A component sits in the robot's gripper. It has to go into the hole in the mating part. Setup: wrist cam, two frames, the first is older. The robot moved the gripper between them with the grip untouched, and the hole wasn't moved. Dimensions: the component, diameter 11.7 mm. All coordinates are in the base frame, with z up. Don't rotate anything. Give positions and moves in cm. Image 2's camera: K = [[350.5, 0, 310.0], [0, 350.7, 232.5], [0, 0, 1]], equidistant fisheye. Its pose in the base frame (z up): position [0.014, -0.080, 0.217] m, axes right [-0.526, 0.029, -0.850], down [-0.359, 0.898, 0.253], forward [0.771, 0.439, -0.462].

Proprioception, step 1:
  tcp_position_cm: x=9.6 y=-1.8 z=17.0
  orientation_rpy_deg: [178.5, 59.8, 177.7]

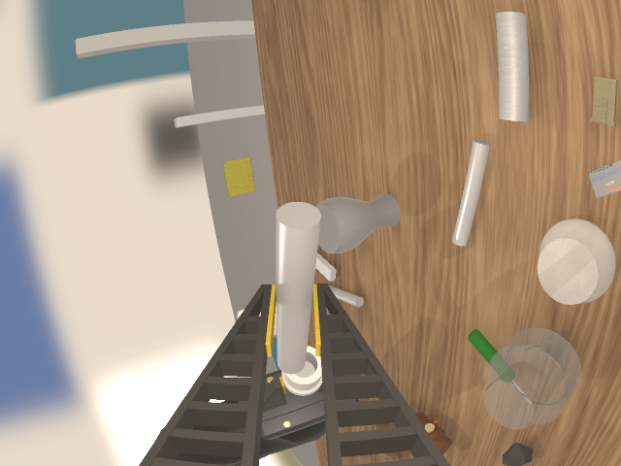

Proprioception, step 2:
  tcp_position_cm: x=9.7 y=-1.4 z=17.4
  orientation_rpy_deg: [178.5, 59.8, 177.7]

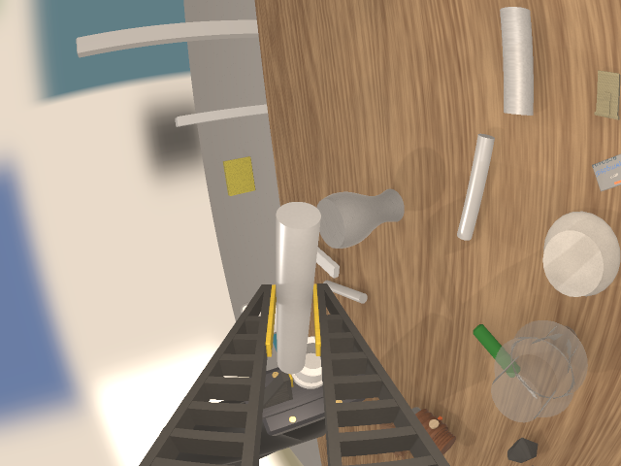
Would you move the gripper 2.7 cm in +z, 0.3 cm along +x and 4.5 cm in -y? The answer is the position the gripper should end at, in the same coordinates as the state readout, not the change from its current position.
x=10.0 y=-5.9 z=20.1
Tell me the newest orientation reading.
[178.5, 59.8, 177.7]
